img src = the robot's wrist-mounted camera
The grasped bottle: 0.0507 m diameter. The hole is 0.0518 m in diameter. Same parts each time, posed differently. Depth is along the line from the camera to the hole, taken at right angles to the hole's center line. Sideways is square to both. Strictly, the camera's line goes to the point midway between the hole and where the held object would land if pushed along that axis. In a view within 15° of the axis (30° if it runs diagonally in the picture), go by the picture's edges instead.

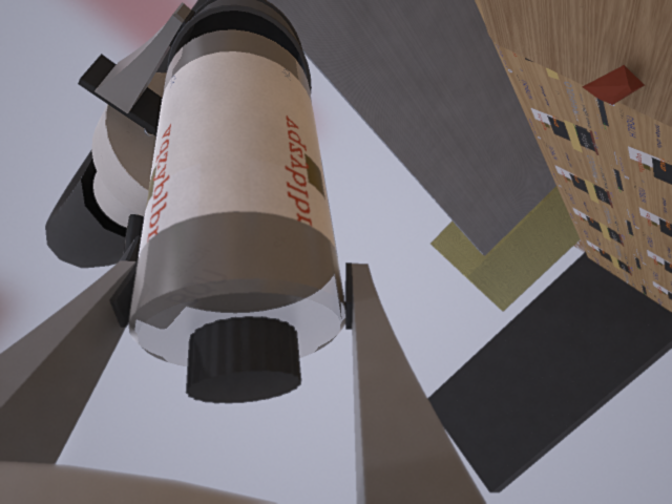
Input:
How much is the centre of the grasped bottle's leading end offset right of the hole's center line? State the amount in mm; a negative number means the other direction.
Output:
0

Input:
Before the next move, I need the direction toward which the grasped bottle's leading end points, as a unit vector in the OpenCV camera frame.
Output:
[-0.14, -0.83, 0.54]

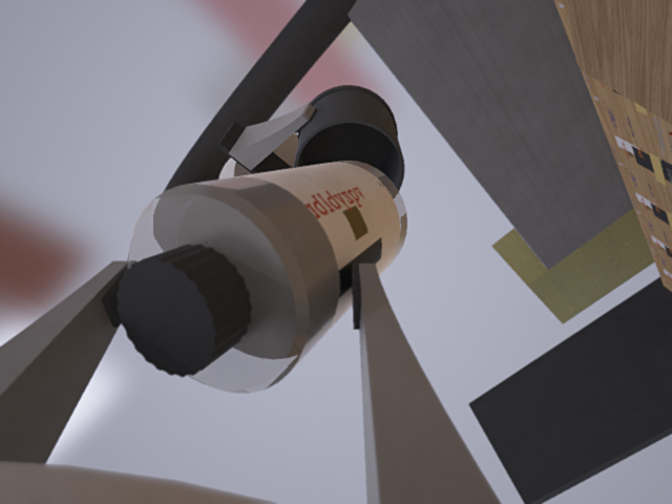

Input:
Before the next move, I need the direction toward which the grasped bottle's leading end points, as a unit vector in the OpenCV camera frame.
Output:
[0.39, -0.26, 0.89]

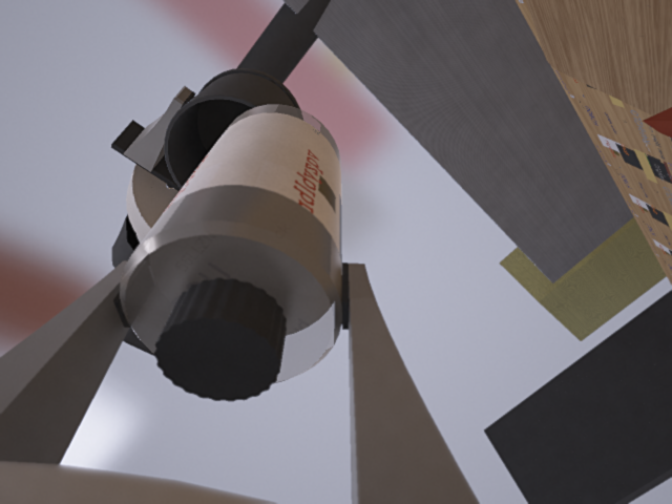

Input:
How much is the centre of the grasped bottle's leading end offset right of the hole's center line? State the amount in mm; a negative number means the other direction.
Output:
20

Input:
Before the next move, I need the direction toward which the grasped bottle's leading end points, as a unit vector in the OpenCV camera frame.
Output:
[0.01, -0.56, 0.83]

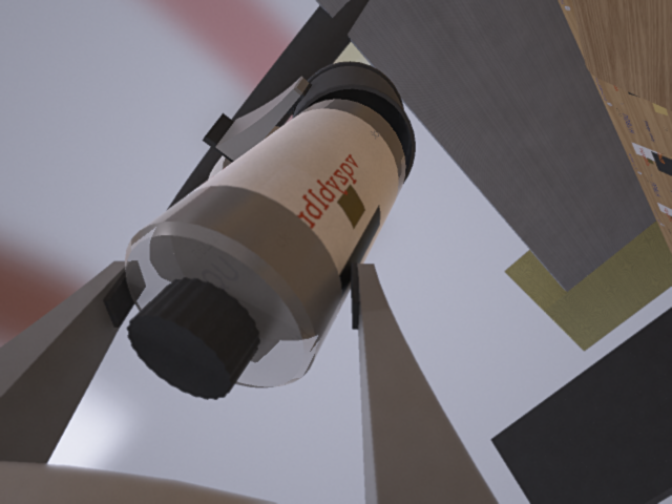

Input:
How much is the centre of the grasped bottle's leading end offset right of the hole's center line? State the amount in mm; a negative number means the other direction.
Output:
-2

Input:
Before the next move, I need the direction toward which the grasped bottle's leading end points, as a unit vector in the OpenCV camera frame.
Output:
[0.35, -0.56, 0.75]
